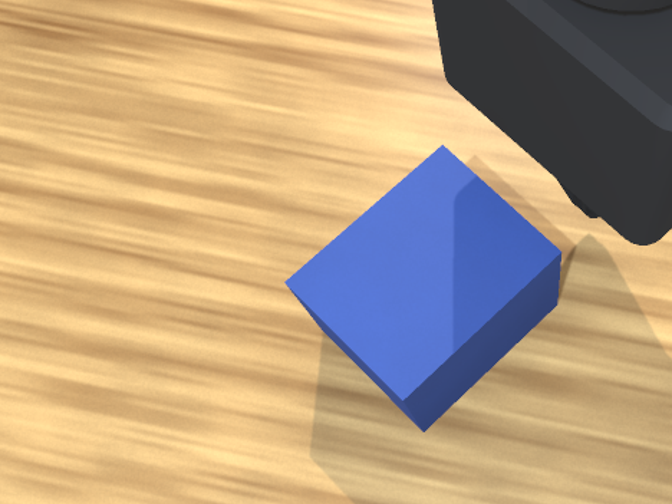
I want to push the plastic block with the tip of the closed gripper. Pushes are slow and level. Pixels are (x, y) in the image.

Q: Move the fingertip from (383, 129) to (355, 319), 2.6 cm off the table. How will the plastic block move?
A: It slides, and turns counterclockwise by about 20° (seen from above).
